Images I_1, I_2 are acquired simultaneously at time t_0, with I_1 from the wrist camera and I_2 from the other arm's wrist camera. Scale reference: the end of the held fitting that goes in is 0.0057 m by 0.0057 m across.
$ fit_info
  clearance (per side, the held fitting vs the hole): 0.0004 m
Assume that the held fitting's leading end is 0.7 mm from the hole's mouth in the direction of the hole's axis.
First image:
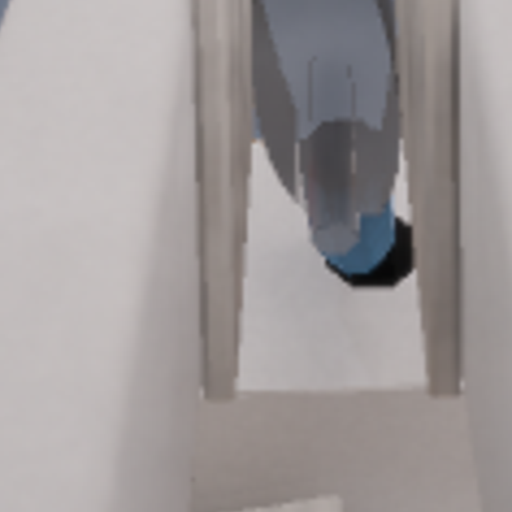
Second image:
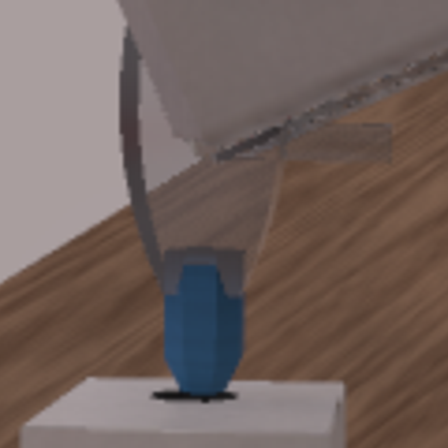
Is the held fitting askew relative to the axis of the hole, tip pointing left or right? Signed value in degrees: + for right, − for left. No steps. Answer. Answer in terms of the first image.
3
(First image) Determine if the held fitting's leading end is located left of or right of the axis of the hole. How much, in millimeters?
left, 1.1 mm
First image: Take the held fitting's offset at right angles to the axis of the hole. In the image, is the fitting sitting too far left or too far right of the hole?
Left
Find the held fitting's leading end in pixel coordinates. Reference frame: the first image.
(356, 253)
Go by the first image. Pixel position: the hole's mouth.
(373, 249)
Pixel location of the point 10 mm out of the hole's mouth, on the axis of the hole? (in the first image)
(366, 150)
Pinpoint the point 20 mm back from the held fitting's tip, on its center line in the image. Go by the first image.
(327, 50)
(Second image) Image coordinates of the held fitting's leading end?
(203, 389)
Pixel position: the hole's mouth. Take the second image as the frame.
(194, 395)
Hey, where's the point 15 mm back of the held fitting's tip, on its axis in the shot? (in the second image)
(206, 187)
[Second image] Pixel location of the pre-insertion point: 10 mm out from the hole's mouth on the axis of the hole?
(194, 262)
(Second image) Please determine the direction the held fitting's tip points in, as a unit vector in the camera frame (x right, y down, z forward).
[-0.01, 0.98, 0.18]
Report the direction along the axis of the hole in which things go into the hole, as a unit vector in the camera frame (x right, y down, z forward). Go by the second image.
[0.00, 0.99, 0.13]
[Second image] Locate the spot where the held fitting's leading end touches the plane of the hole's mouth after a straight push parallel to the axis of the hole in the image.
(203, 397)
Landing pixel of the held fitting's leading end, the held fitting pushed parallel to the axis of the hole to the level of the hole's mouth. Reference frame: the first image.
(357, 259)
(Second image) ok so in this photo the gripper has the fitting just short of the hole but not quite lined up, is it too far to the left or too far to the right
too far to the right
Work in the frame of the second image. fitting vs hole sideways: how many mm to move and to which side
0.7 mm, left
